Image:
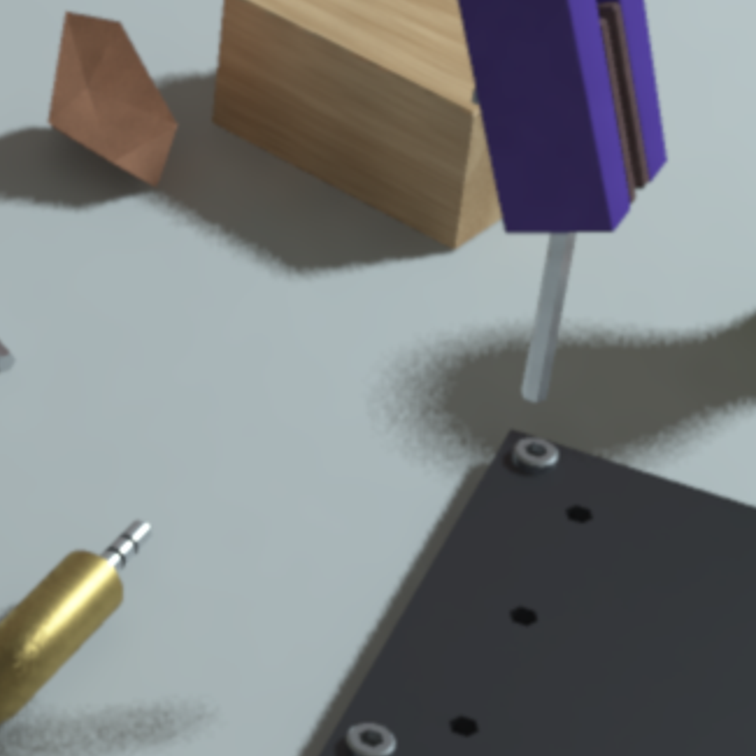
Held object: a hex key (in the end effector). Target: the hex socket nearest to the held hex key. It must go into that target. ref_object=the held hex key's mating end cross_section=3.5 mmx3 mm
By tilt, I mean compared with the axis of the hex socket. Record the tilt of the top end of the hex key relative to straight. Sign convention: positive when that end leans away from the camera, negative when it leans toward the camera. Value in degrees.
5°
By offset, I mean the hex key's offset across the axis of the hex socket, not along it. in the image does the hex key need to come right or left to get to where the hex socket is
right
